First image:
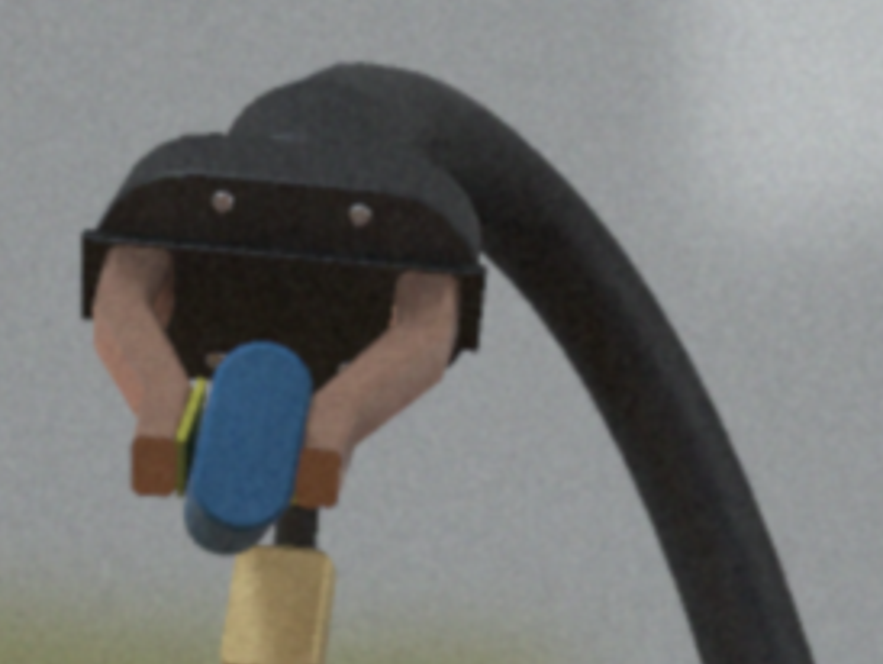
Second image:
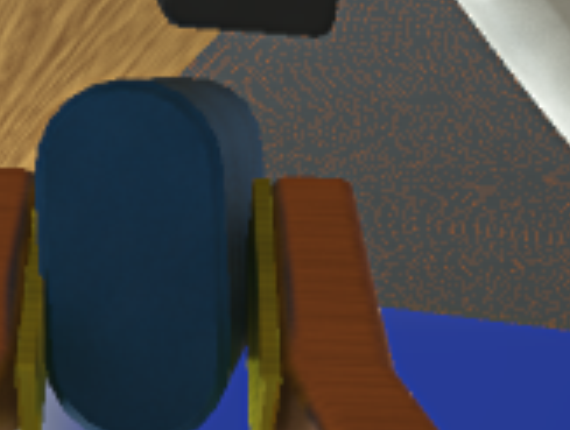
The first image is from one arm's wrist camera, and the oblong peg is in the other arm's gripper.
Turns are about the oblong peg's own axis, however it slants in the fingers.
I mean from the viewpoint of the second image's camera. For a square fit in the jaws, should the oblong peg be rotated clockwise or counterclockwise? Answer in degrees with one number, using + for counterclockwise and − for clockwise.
-4.5
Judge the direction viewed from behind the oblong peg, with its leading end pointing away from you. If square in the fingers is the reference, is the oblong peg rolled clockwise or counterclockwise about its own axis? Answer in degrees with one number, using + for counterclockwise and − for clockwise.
4.5
